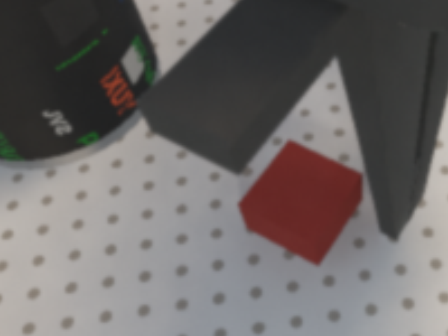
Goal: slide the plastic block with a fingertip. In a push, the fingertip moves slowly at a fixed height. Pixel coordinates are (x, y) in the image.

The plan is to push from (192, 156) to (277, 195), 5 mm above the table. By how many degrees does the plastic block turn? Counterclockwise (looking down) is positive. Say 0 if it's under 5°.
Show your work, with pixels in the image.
In the image, it goes mostly right.
The center of mass is at (303, 201). Projected to the push's height, it's at (304, 206).
The push's line passes through the center of mass.
Pushing right, through the center of mass, slides it with almost no turn.
Answer: 0
